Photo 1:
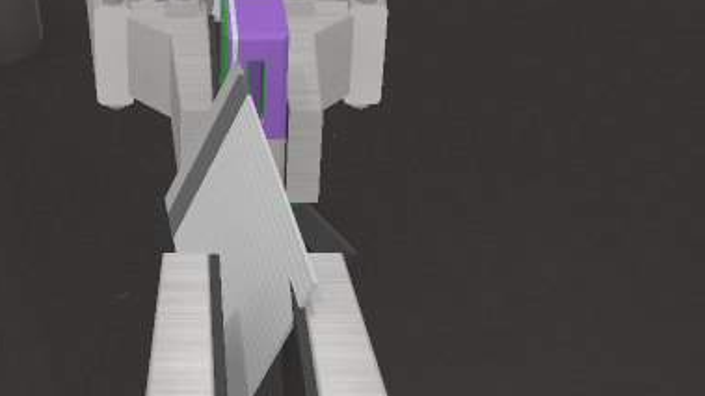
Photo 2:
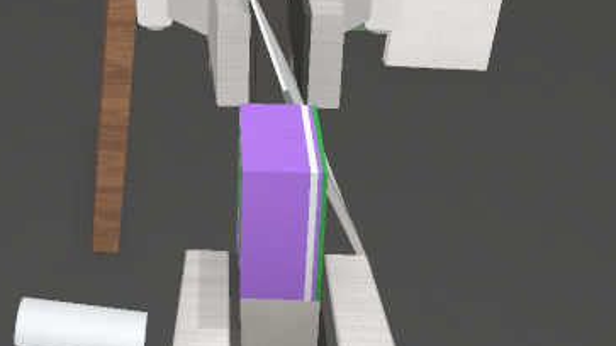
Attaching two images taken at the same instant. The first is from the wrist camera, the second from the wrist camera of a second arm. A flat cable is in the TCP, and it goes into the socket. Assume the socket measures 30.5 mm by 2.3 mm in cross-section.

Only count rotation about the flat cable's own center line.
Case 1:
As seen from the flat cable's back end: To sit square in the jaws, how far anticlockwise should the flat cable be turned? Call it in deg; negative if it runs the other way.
24
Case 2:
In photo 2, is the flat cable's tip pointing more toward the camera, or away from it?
toward
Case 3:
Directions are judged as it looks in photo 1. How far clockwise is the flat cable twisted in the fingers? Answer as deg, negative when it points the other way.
24
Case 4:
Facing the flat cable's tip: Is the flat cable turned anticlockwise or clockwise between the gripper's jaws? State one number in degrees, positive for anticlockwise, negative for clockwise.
24
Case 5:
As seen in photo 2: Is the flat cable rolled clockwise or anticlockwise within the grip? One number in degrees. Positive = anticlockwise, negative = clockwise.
24
